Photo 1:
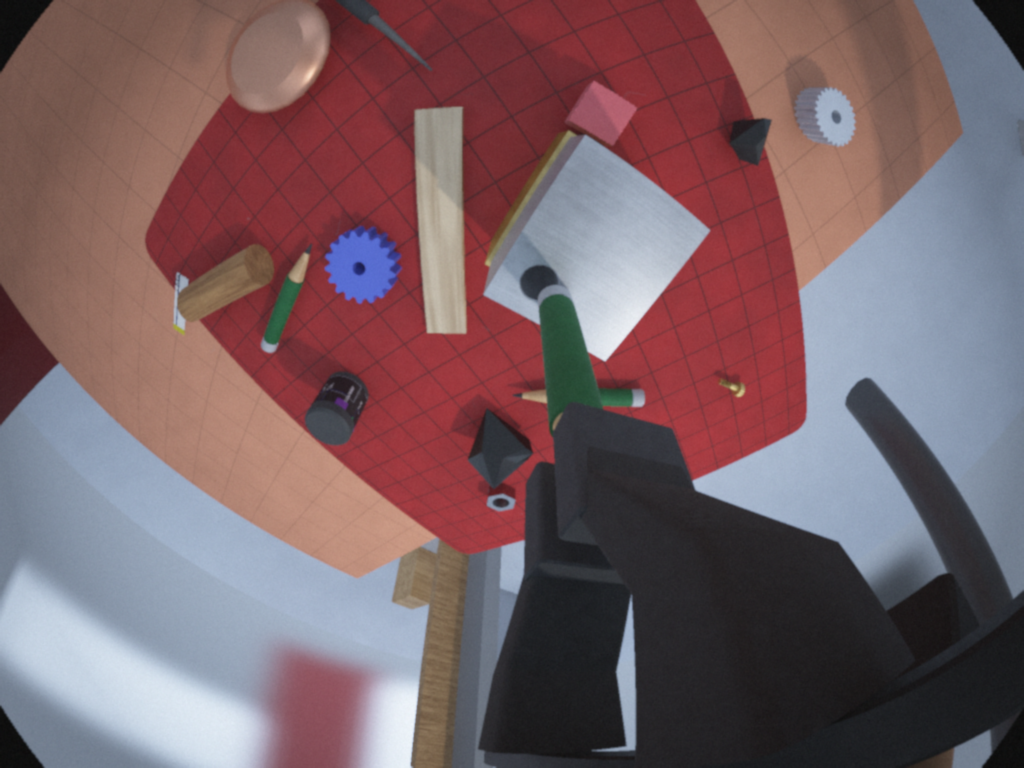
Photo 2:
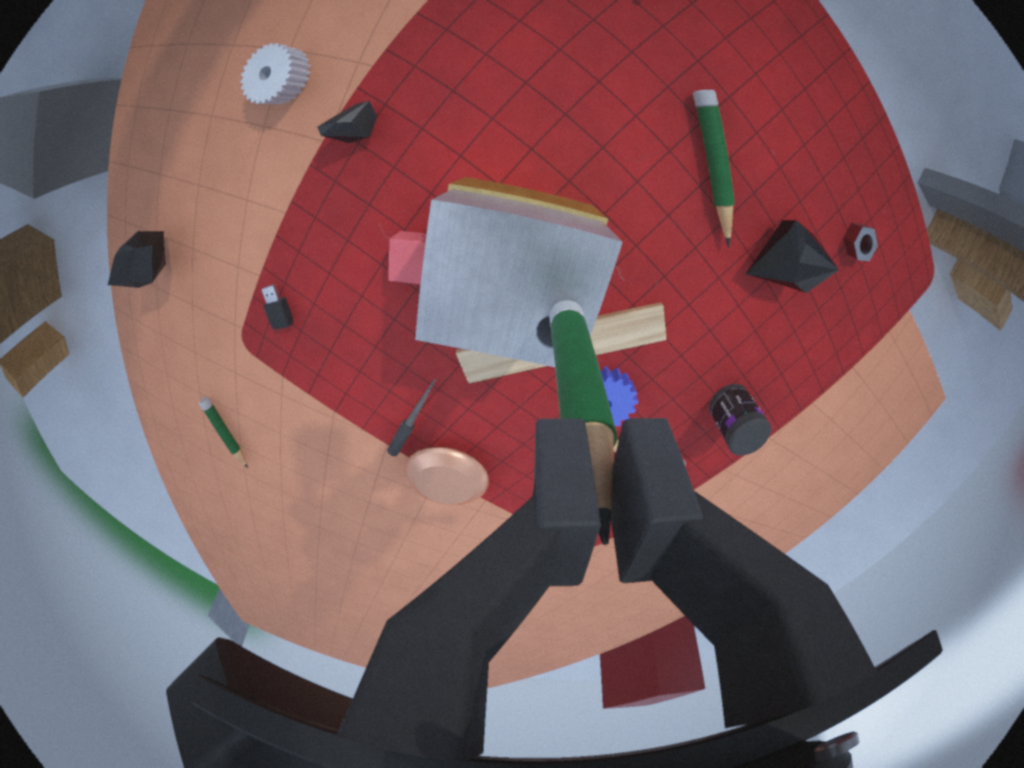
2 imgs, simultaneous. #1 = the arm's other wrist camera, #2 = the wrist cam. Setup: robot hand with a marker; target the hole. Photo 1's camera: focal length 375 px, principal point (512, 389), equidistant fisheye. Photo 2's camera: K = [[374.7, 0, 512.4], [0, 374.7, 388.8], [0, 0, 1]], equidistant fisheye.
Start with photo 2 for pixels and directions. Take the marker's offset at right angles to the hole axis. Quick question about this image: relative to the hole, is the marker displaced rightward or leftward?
It's displaced rightward.
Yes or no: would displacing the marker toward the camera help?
No
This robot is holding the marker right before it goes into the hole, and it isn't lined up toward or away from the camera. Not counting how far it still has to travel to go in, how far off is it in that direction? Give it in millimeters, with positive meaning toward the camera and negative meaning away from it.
+6.8 mm
